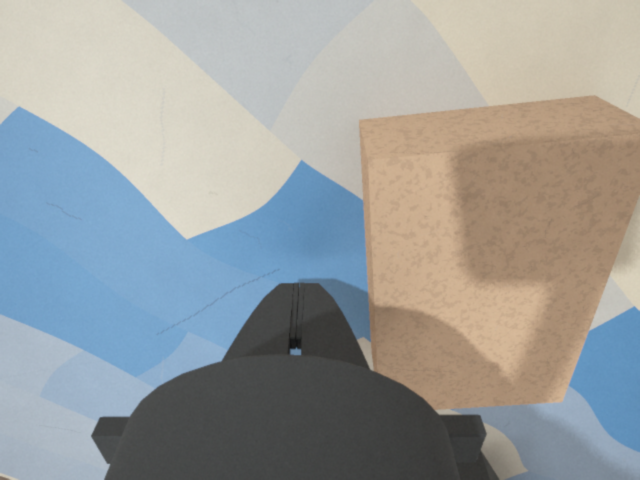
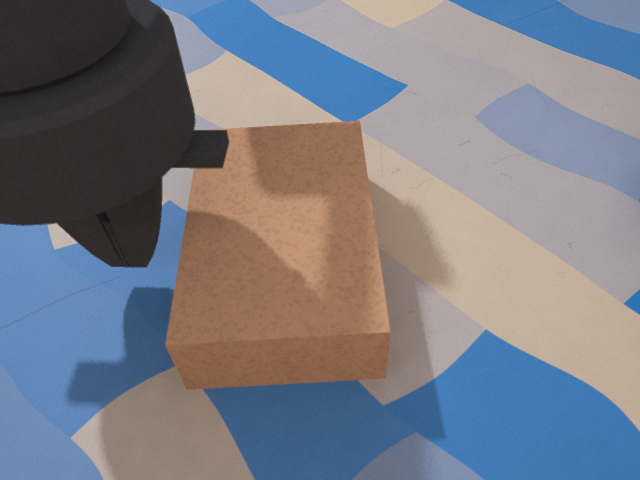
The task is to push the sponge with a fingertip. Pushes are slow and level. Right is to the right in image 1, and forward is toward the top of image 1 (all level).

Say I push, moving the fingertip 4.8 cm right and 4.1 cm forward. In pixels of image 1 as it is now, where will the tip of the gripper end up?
(446, 191)

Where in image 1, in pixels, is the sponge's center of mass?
(471, 276)

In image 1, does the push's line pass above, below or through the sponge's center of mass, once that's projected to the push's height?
Above it

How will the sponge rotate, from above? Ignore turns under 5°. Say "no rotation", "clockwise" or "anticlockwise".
clockwise

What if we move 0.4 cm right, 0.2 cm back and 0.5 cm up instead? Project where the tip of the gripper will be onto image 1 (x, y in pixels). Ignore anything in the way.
(309, 301)
